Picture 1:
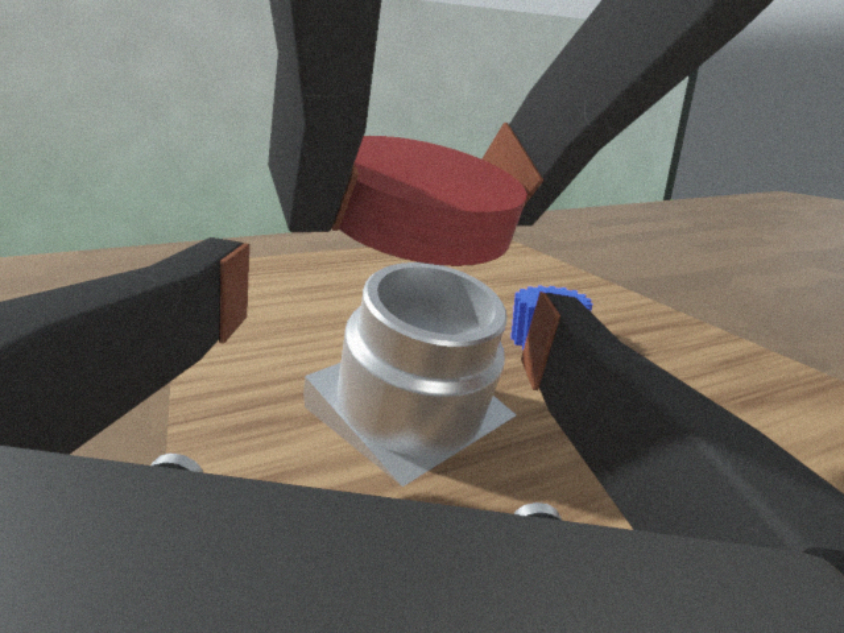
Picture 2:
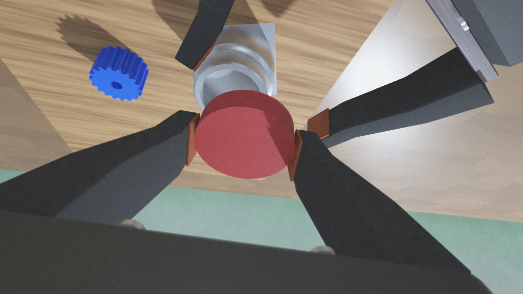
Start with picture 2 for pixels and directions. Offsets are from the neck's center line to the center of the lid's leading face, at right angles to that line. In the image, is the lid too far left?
No
